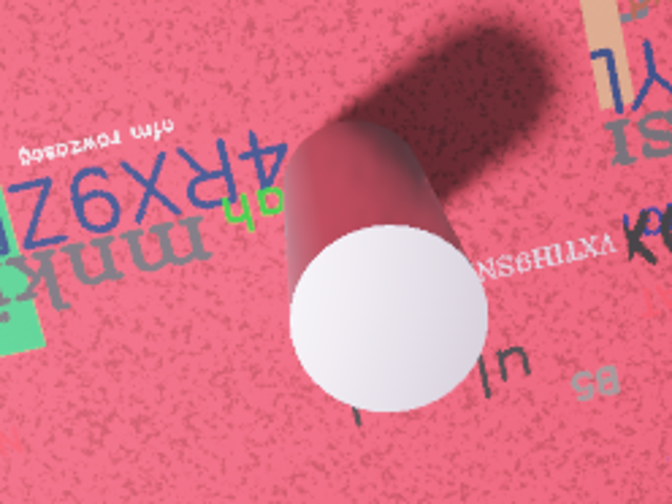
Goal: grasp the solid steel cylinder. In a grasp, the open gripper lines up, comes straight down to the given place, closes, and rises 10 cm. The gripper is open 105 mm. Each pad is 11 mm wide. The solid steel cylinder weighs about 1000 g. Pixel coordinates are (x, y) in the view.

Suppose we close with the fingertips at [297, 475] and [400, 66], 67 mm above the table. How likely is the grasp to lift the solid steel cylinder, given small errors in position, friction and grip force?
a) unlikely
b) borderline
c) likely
c
